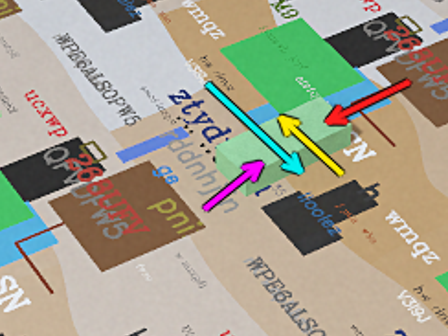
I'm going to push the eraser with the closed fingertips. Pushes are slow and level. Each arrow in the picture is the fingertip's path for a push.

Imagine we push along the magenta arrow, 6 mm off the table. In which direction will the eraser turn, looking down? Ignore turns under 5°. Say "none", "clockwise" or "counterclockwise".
none

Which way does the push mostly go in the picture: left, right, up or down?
right

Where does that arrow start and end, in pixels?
From (206, 207) to (260, 164)
